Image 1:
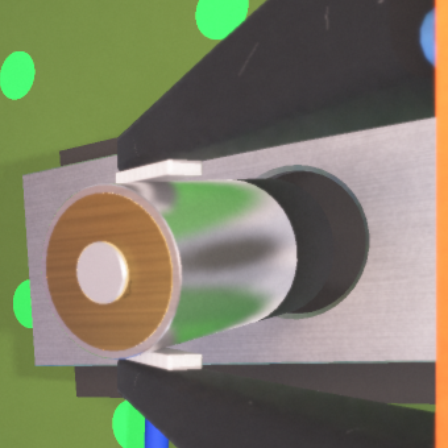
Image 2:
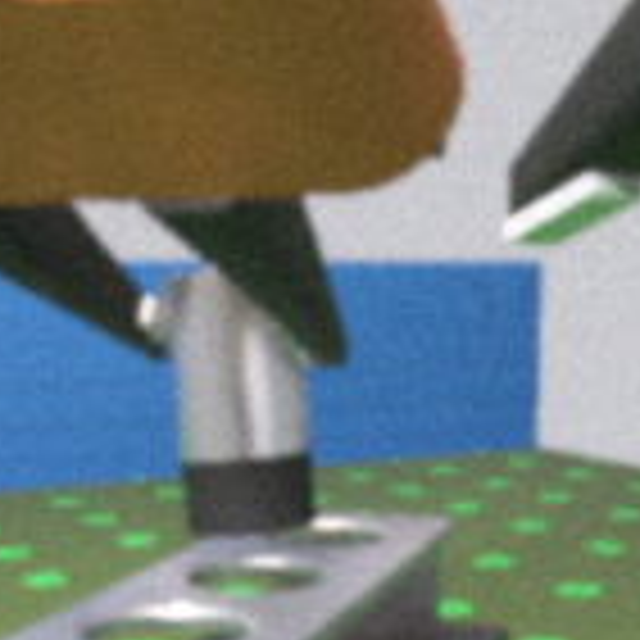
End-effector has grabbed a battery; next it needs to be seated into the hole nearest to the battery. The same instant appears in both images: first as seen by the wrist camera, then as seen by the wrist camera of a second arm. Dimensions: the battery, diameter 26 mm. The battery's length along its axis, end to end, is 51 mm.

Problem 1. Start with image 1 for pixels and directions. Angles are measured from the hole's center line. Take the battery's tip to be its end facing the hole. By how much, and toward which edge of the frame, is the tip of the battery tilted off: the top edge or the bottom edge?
5° toward the top edge

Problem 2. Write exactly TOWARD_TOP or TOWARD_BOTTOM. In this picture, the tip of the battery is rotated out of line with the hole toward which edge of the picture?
TOWARD_TOP

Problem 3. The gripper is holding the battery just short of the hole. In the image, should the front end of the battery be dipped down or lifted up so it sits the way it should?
down

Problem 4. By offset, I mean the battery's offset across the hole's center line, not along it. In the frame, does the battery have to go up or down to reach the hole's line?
It has to go up in the frame.
